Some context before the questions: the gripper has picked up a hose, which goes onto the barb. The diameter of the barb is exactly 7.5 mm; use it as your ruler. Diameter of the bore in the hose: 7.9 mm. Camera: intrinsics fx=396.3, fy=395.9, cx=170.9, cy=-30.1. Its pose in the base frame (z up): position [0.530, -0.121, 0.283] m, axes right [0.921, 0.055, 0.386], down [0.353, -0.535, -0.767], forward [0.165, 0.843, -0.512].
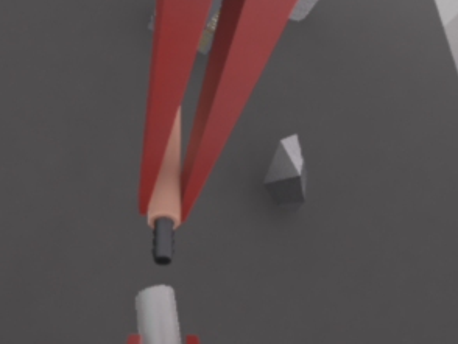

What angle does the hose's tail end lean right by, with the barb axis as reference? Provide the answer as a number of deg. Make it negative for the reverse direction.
11
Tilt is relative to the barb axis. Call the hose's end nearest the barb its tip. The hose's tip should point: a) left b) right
b
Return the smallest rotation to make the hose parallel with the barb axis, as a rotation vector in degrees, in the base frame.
[-1, -1, -12]
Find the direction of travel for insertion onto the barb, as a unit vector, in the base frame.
[0.00, 0.99, -0.10]
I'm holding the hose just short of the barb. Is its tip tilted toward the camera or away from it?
Toward the camera.
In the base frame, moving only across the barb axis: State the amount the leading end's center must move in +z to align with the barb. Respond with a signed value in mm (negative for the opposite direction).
0
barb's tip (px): [162, 260]
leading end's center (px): [154, 293]
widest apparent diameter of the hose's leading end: 38 px
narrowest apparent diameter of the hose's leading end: 15 px
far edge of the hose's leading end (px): [153, 300]
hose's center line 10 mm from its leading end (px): [159, 335]
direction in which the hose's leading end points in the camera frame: [-0.17, -0.53, 0.83]
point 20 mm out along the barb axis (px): [160, 338]
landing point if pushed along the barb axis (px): [156, 258]
